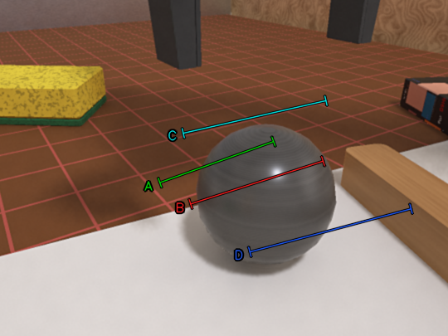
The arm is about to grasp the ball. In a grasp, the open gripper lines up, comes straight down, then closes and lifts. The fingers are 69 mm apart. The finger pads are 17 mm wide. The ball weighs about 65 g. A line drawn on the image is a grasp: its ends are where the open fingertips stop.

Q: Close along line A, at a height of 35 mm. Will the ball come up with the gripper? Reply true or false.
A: false
